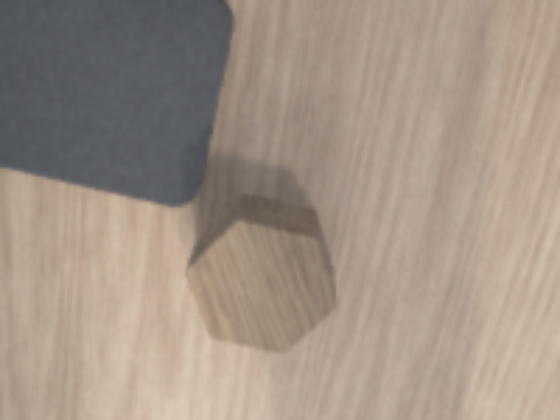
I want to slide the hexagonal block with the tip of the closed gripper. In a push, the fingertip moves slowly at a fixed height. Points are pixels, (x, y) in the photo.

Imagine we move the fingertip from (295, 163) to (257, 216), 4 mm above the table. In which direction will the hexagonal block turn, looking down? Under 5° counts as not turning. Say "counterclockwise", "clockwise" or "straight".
counterclockwise
